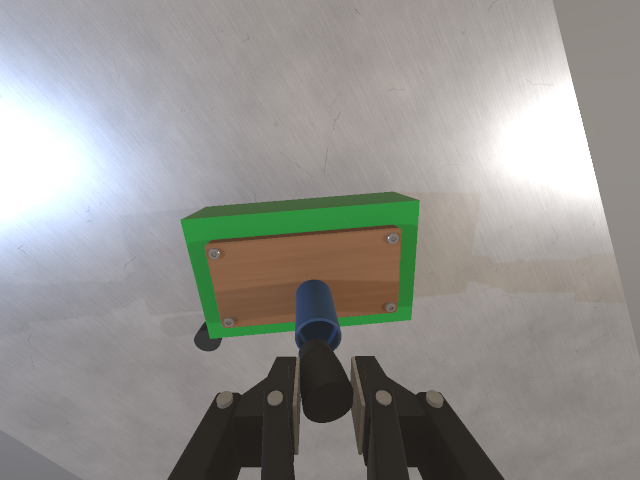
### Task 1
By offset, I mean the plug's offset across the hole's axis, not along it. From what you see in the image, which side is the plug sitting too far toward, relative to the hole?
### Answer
The left
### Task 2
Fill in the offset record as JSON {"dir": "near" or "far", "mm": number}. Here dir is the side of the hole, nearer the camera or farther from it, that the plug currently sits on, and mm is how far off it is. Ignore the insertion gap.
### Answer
{"dir": "far", "mm": 5}
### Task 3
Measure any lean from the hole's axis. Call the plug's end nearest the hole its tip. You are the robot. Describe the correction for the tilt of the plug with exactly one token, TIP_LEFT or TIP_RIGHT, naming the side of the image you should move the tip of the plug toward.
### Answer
TIP_RIGHT
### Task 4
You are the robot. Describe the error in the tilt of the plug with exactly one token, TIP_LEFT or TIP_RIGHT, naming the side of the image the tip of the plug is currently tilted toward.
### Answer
TIP_LEFT
